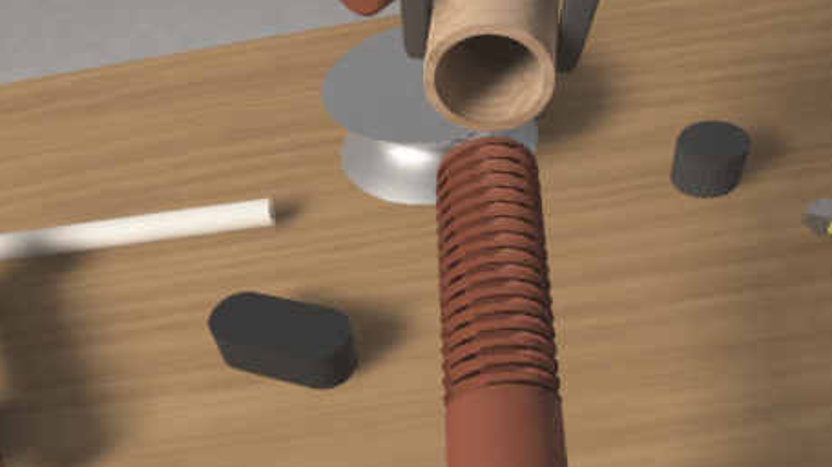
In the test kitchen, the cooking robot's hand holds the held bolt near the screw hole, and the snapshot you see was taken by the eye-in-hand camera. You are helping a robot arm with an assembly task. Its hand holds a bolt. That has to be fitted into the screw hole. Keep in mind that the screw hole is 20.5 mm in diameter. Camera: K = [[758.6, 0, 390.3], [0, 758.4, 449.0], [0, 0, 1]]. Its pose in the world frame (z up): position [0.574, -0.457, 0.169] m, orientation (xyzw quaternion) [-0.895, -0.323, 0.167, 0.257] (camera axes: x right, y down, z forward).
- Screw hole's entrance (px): [488, 81]
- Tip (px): [486, 171]
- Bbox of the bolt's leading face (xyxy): [439, 136, 533, 203]
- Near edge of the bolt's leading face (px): [490, 136]
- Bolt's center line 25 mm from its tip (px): [493, 282]
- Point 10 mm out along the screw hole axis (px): [483, 122]
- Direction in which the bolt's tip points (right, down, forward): [-0.01, -0.93, 0.37]
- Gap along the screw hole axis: 14 mm
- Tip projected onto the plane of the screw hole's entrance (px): [491, 117]

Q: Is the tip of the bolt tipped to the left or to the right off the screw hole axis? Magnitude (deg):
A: Left, 8°

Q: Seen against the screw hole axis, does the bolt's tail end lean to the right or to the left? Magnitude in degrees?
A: Right, 8°

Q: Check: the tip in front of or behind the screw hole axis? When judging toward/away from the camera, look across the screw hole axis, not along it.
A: Behind

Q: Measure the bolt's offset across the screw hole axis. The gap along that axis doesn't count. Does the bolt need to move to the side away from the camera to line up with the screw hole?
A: No

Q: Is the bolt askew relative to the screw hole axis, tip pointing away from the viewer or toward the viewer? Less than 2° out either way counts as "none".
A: none

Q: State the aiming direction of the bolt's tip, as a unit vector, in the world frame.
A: [-0.64, 0.74, 0.23]

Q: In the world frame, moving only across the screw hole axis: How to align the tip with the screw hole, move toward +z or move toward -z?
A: +z

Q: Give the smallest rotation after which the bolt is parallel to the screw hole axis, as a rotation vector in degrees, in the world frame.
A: [-2, 1, -8]

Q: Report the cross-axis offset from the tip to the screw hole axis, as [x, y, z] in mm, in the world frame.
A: [0.7, -1.7, 8.3]
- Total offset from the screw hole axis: 9 mm
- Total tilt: 8°
